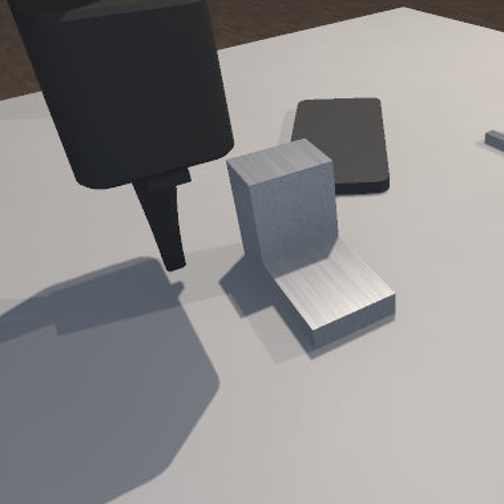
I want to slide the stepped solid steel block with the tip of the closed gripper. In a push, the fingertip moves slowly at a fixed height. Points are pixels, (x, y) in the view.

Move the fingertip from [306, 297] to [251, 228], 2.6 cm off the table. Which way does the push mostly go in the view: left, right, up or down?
up

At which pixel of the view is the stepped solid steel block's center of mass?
[297, 230]

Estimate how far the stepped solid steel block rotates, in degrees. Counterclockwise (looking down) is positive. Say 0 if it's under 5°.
-39
